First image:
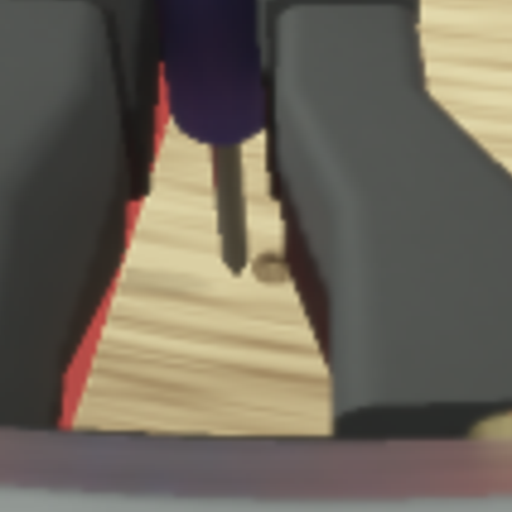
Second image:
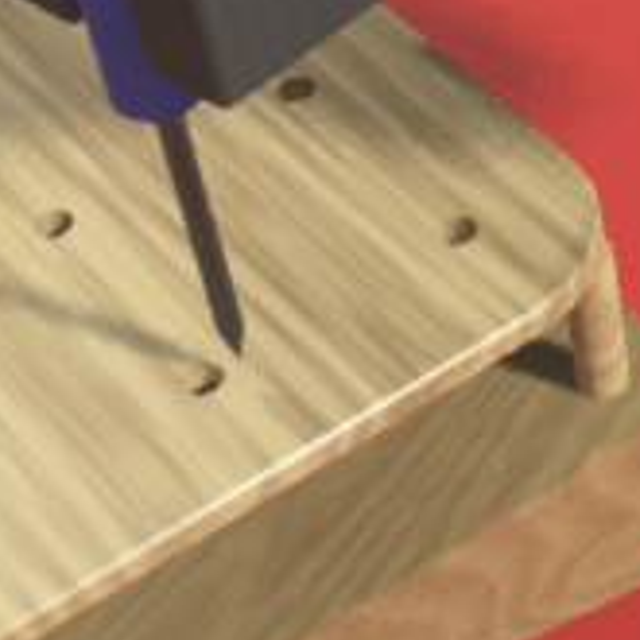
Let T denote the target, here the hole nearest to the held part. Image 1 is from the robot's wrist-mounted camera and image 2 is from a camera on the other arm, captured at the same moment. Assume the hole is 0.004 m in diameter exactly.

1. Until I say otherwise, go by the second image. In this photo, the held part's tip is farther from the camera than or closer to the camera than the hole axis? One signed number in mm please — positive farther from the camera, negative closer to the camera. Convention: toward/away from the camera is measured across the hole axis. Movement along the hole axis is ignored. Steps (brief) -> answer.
The second image: tip at [239, 357], hole at [202, 379]
The first image: tip at [237, 276], hole at [272, 267]
Let g be the gap along the axis, d the offset away from the second image's camera, and s the offset to the right in the second image
s ≈ 3.6 mm
In the second image it looks 0.9 mm out along the axis: 0.72 g + 0.69 d - 0.01 s = 0.9
In the first image it looks -0.6 mm out along the axis: 0.49 g - 0.52 d - 0.7 s = -0.6
Solving: g = 2.5 mm, d = -1.3 mm
Answer: -1.3
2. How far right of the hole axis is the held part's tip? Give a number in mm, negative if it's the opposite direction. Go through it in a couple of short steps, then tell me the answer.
Tip at [239, 357], hole at [202, 379]
Gap along the axis ≈ 2.6 mm
Pushed straight in, it lands at [245, 378]
Its miss has a component of 41.3 px right
Scale that way ≈ 11.45 px/mm
Offset = 41.3 / 11.45 = 3.6 mm
Answer: 3.6
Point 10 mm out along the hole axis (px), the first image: [267, 215]
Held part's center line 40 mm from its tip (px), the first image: [215, 27]
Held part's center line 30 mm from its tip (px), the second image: [158, 83]
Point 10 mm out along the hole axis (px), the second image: [177, 297]
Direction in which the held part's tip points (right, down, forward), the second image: [0.14, 0.66, 0.74]
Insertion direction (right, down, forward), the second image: [0.13, 0.64, 0.76]
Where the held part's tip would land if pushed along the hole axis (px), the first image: [239, 289]
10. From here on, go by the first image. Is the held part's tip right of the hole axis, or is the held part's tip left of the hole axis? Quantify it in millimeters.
Left, 3.3 mm
